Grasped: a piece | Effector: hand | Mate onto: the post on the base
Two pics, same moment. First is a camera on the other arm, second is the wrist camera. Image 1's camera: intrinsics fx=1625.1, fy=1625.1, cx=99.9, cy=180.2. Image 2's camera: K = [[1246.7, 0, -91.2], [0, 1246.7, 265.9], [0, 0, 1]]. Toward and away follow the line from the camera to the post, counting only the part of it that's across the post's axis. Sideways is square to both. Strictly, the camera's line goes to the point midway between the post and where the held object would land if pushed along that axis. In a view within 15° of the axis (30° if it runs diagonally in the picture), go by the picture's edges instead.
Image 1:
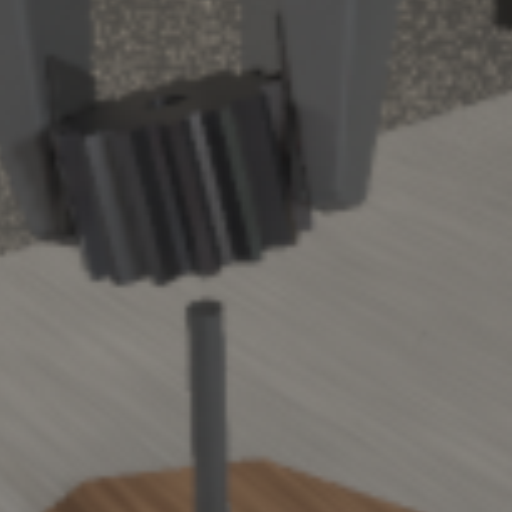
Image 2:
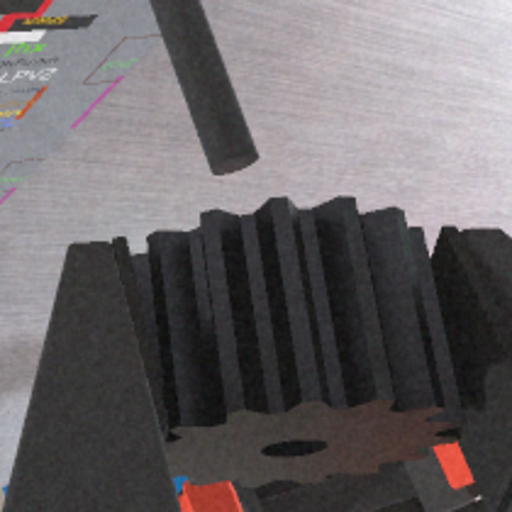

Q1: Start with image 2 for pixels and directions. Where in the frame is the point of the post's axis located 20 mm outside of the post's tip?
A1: [296, 328]

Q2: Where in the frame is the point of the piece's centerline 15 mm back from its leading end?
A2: [285, 390]

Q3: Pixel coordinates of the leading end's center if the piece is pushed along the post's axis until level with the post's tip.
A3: [231, 172]

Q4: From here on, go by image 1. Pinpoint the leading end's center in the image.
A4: [199, 244]

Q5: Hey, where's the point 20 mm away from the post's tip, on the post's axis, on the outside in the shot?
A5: [200, 184]

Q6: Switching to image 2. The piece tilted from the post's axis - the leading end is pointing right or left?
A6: Right

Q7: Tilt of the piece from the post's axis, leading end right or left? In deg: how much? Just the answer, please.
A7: 10 degrees right

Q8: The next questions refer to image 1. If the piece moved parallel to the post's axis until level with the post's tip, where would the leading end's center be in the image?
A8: [201, 315]

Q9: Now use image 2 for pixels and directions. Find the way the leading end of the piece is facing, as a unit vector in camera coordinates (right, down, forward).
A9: [-0.03, -0.91, 0.40]

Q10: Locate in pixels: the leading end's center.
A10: [265, 263]

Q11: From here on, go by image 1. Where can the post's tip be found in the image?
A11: [205, 308]

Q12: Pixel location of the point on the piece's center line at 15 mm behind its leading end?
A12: [175, 145]

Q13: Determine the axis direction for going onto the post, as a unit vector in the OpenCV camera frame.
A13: [0.06, 0.92, 0.39]

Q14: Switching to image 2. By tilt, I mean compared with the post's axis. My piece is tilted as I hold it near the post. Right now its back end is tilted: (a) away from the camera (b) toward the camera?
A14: b

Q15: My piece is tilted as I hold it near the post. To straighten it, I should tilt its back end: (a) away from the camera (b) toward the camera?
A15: a

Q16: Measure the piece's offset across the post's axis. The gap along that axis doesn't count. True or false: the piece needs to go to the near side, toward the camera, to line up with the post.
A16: True

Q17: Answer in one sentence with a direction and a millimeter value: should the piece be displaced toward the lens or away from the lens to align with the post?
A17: It should be displaced 2.2 mm toward the lens.

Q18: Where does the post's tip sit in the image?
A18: [235, 164]

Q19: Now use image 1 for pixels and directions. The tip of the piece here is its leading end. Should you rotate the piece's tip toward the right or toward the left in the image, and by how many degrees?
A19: Toward the left, 11°

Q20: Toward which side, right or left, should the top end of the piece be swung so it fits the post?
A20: right
